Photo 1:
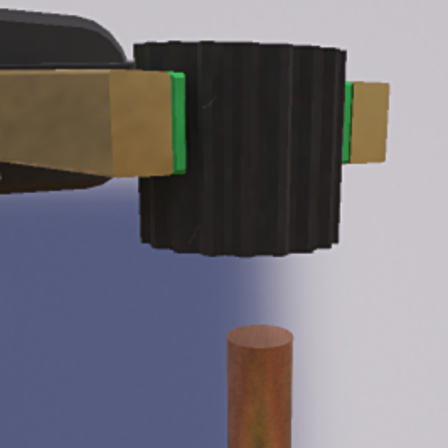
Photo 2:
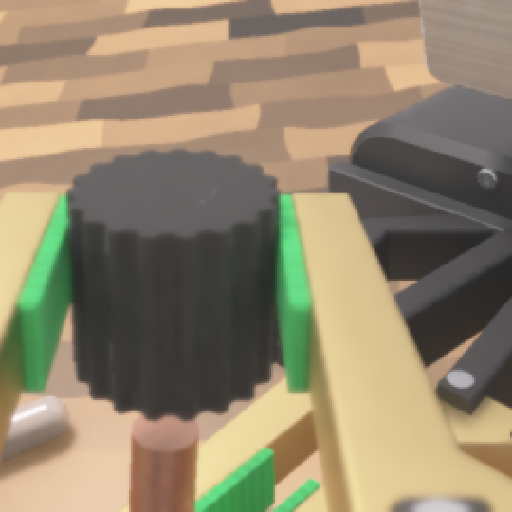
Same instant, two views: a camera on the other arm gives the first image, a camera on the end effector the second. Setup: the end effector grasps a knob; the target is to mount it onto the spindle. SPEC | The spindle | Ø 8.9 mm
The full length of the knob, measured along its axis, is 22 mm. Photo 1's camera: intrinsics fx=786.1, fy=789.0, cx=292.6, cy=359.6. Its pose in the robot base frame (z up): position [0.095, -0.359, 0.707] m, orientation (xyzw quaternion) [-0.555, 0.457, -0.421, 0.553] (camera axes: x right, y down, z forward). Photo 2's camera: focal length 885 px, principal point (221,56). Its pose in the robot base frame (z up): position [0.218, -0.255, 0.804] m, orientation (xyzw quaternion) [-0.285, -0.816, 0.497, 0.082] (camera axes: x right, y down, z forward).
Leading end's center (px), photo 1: (240,238)
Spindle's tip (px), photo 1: (259,335)
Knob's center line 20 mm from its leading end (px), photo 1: (240,70)
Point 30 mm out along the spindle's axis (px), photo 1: (261,95)
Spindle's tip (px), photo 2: (165,429)
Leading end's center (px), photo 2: (175,354)
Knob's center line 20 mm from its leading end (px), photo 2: (174,207)
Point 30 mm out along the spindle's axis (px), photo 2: (175,214)
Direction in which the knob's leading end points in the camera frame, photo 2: [0.00, 0.96, 0.27]
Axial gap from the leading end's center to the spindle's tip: 12.6 mm
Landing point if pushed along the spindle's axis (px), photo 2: (171,443)
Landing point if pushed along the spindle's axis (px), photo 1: (240,332)
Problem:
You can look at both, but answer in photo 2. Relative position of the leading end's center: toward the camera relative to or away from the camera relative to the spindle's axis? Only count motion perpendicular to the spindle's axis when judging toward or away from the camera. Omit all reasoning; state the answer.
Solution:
Toward
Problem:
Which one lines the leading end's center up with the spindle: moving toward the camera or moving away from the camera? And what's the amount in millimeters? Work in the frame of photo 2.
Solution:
Away, 2.8 mm
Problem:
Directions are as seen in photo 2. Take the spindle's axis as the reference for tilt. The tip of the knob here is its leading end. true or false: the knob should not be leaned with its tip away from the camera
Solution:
true
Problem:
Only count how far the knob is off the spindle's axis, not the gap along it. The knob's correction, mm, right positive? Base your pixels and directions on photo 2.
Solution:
-0.9 mm
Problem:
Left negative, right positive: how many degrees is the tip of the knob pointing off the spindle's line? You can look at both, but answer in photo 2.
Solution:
2.8°
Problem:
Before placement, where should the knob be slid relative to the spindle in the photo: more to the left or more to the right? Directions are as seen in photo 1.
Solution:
It should be slid more to the right.
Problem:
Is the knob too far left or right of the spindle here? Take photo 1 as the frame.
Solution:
left
